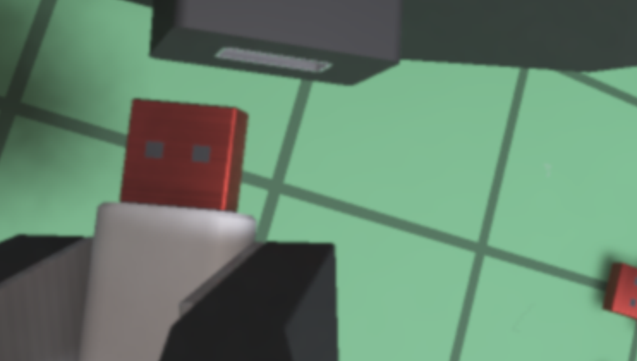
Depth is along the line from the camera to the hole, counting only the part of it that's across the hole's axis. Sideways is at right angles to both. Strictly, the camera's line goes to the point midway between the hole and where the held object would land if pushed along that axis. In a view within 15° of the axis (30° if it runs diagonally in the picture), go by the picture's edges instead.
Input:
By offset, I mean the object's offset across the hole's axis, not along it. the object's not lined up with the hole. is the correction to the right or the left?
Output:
to the right

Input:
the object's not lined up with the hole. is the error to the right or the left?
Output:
to the left

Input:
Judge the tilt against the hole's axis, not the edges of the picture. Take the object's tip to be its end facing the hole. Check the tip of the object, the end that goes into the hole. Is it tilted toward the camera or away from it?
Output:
Toward the camera

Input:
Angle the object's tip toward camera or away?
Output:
away

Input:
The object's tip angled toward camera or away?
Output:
toward

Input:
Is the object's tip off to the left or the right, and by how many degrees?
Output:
The right, 2.9°
